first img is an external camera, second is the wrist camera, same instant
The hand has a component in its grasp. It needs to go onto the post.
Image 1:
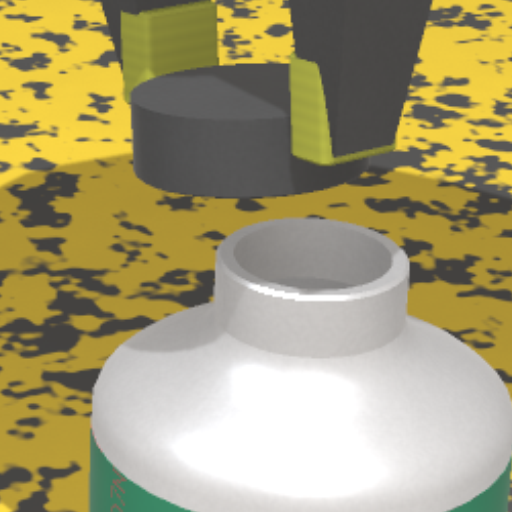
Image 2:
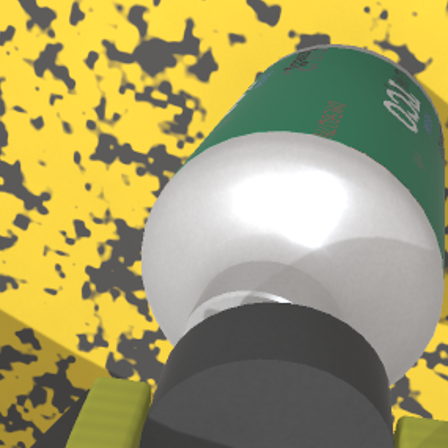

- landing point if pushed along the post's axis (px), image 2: (294, 335)
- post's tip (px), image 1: (313, 255)
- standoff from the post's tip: 13.5 mm
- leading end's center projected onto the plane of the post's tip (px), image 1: (247, 252)
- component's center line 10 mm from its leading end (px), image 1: (249, 97)
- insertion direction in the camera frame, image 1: [-0.05, 0.93, 0.37]
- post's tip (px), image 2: (256, 363)
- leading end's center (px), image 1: (252, 166)
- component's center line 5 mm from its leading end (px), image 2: (272, 424)
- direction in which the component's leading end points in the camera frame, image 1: [0.03, 0.97, 0.26]
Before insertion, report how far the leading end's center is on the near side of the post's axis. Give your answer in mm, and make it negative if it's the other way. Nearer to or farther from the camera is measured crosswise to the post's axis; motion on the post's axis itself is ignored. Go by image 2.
8.3
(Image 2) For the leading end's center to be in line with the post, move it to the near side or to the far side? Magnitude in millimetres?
8.3 mm to the far side
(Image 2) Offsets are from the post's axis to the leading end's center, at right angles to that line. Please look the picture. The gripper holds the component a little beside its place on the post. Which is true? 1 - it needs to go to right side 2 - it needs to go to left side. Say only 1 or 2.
2
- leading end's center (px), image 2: (275, 396)
